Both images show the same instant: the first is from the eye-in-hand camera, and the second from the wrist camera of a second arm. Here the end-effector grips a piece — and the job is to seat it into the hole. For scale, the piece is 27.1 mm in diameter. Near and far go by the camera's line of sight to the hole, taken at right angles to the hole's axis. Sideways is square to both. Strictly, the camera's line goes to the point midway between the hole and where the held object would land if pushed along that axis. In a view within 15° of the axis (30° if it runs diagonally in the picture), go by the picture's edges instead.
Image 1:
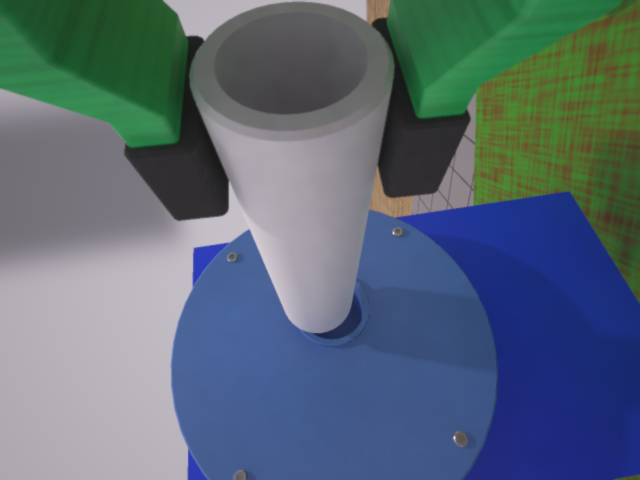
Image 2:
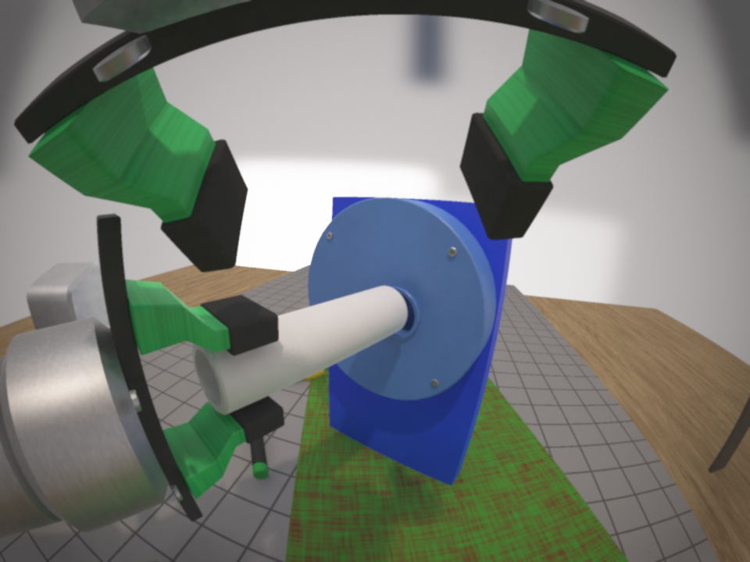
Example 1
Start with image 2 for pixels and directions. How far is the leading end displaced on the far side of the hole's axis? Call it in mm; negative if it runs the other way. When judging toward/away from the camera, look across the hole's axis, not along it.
-3.7
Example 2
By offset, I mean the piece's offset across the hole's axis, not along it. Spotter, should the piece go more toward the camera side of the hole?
No
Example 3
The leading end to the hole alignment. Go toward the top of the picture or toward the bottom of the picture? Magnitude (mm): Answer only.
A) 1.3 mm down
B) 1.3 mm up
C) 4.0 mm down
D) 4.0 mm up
C
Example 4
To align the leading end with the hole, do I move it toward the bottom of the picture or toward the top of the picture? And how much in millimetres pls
Down, 4.0 mm
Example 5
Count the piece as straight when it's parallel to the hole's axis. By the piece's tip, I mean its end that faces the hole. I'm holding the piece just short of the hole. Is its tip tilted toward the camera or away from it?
Toward the camera.
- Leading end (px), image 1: [317, 298]
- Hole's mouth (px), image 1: [331, 306]
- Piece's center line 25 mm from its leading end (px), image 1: [314, 275]
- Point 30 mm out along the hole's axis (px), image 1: [330, 278]
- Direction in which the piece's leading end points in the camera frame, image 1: [0.03, 0.45, 0.89]
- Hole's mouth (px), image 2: [394, 313]
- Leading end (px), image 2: [386, 309]
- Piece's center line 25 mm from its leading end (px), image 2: [357, 321]
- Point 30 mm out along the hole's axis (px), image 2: [363, 328]
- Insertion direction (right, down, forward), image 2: [0.58, -0.16, 0.80]
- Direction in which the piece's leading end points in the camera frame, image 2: [0.61, -0.16, 0.78]
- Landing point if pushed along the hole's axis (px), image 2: [396, 305]
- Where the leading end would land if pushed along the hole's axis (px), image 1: [318, 306]
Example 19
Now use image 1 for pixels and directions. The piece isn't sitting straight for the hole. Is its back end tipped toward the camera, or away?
Toward
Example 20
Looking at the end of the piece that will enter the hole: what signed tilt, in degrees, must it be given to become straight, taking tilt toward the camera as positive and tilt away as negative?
2°
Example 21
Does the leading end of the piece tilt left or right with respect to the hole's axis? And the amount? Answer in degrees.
0°
